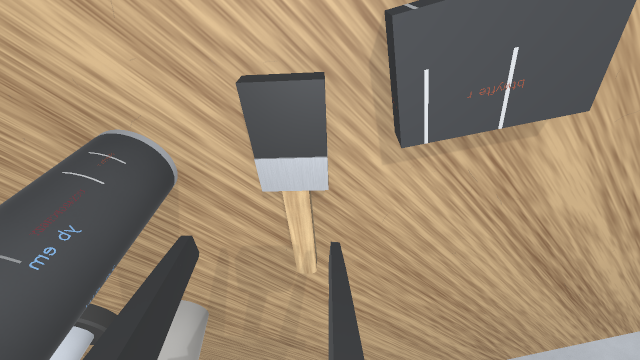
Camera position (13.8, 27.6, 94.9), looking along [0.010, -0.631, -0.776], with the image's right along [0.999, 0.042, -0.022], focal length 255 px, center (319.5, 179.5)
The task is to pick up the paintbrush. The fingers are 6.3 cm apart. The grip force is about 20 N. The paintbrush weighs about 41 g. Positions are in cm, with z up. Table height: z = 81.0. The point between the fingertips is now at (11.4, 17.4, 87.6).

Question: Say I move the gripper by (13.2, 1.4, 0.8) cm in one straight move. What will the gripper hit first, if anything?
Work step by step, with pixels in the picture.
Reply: Path of the gripper's tip: (263, 247) to (571, 255)
Height above the table: 6.6 cm to 7.4 cm
Nothing is in the way.
Answer: Nothing

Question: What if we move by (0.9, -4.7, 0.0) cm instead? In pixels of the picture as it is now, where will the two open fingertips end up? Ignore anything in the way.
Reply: (232, 294) and (339, 298)

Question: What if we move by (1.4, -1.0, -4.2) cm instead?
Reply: (250, 199) and (351, 204)
